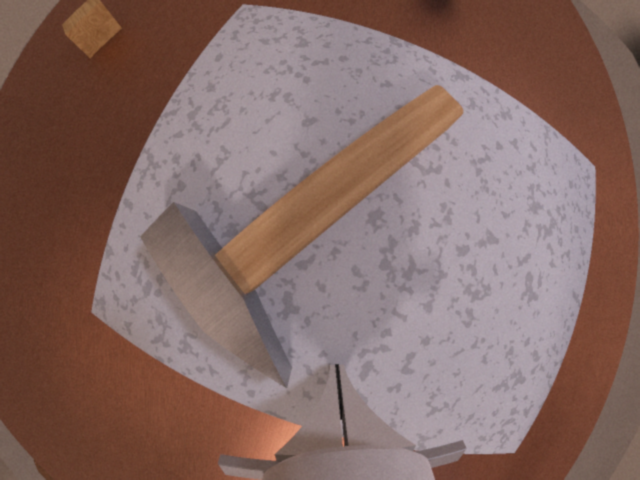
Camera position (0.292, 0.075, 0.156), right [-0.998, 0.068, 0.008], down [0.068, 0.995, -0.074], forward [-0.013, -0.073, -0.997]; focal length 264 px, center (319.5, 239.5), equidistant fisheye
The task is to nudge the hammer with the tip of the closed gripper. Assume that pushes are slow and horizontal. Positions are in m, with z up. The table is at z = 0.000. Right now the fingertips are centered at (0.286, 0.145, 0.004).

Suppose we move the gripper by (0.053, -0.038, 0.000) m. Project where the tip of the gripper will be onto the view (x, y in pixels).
(243, 317)

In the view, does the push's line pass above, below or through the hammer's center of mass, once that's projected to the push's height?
Below it

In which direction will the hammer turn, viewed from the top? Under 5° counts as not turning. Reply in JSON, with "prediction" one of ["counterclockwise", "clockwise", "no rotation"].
{"prediction": "clockwise"}

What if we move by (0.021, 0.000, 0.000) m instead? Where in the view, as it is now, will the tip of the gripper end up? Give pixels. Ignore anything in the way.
(302, 375)

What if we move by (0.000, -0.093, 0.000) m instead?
(326, 219)
